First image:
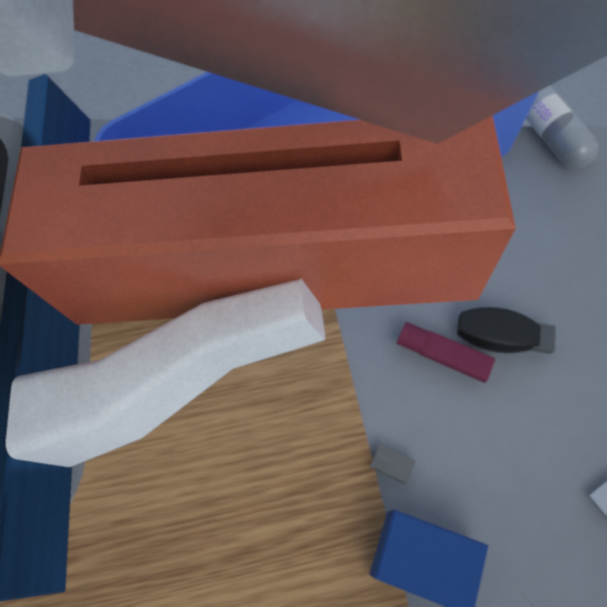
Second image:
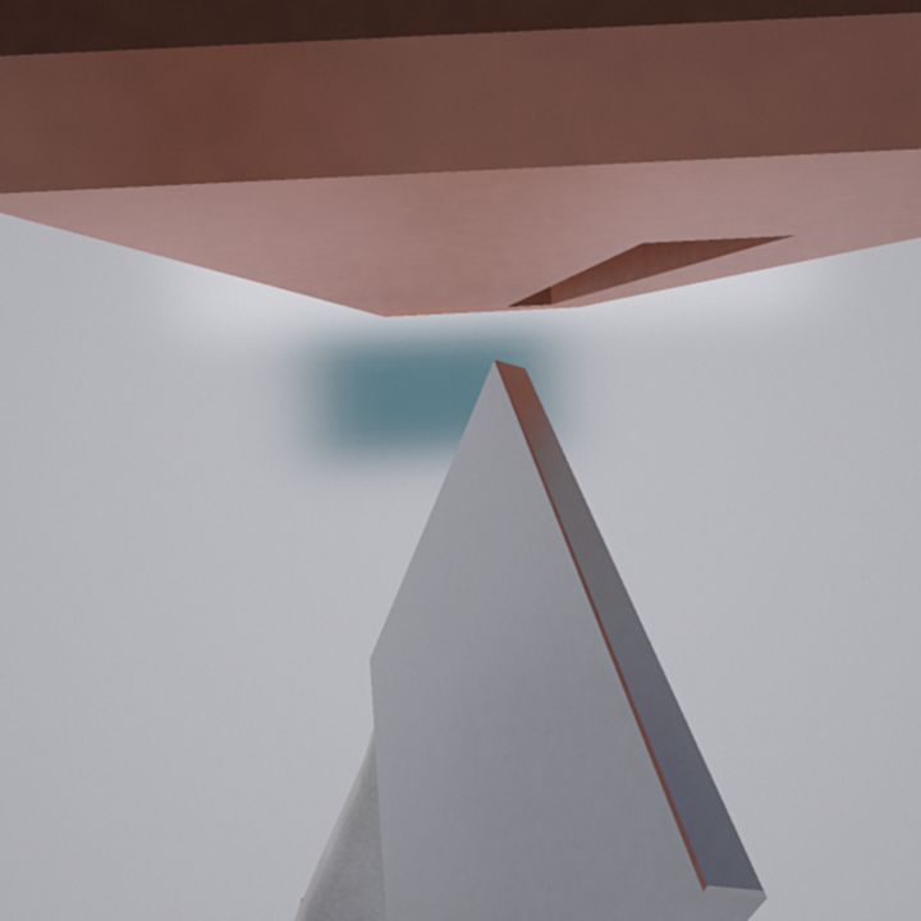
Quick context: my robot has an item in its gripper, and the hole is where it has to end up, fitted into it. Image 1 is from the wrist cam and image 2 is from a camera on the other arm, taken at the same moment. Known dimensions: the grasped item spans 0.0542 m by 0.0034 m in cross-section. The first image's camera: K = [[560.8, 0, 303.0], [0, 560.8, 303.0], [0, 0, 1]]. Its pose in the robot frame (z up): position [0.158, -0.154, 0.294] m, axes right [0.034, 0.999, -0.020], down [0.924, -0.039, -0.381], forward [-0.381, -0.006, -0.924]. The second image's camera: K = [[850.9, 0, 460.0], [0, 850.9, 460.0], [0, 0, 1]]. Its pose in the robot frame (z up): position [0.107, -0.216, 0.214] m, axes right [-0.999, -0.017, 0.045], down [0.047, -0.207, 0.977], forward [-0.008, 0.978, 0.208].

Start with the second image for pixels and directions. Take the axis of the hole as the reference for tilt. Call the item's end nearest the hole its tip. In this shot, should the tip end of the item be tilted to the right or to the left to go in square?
It should be tilted to the left.
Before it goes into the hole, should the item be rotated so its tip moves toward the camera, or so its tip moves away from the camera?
It should be rotated so its tip moves away from the camera.
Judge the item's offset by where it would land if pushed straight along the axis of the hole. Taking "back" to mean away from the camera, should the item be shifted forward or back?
forward
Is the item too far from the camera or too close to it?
Too far from the camera, by 8.3 mm.
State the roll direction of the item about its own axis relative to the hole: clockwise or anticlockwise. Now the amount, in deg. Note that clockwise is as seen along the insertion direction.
10.8° clockwise
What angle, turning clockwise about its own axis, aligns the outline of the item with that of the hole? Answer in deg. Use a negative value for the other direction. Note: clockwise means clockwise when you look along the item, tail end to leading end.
-10.8
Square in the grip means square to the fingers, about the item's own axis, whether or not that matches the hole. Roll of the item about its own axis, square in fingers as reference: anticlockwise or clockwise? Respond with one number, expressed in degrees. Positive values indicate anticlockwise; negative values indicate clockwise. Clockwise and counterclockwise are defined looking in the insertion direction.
-15.1
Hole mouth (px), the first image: (237, 163)
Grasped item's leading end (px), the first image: (273, 80)
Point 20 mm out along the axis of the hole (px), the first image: (209, 73)
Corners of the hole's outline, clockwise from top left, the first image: (81, 165), (399, 140), (402, 160), (78, 185)
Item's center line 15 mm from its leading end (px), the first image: (302, 32)
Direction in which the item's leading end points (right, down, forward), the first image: [-0.28, -0.01, 0.96]
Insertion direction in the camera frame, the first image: [0.08, 0.38, 0.92]
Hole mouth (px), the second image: (572, 290)
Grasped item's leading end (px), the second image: (581, 528)
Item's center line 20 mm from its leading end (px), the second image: (481, 719)
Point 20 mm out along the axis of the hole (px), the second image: (581, 617)
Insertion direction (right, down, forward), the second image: [-0.05, -0.99, -0.15]
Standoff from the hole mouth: 16.3 mm
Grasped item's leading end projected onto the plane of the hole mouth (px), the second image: (575, 295)
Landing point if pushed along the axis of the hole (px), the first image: (285, 152)
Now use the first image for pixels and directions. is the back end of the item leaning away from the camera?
no
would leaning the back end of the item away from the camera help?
yes
